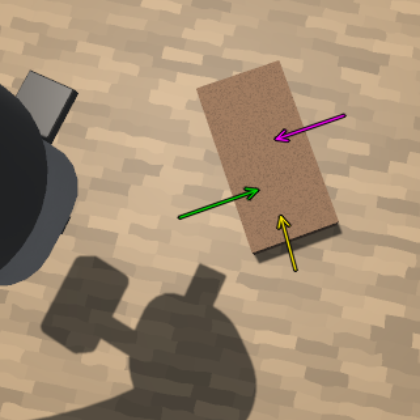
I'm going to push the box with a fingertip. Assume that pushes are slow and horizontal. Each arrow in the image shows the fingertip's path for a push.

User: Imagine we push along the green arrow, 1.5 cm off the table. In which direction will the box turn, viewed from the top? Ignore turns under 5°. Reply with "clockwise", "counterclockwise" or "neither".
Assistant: counterclockwise
